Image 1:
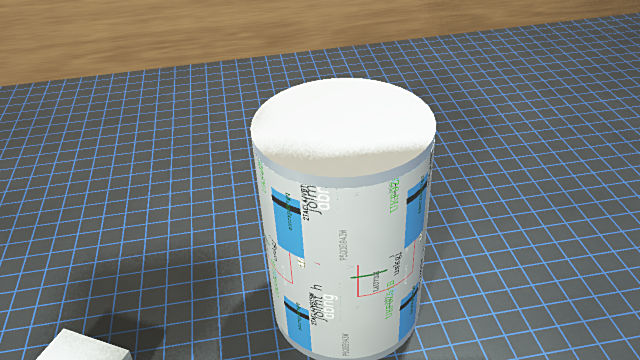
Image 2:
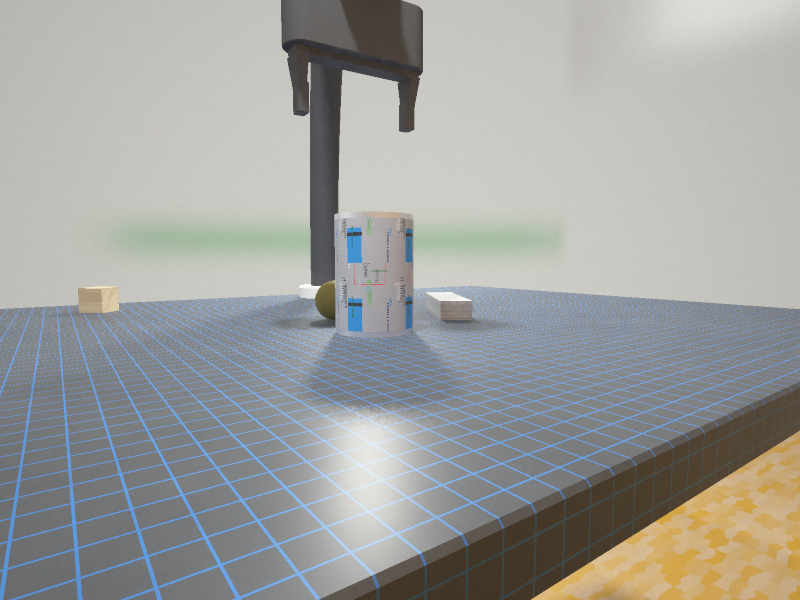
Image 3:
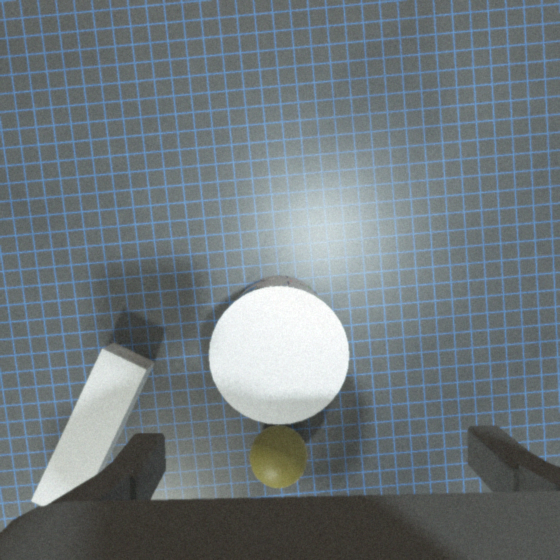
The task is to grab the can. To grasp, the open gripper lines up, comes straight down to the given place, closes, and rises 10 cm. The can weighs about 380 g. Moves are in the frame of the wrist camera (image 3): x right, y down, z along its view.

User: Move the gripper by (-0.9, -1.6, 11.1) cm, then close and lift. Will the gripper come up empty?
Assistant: No.

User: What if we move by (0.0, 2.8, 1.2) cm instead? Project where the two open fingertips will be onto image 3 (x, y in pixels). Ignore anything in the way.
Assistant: (175, 518) and (451, 512)

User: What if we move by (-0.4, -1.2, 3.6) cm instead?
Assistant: (179, 386) and (416, 381)

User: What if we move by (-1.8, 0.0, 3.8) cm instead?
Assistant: (148, 414) and (383, 409)

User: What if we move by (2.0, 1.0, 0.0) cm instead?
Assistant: (227, 482) and (528, 476)

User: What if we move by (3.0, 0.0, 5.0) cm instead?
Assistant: (264, 405) and (483, 400)
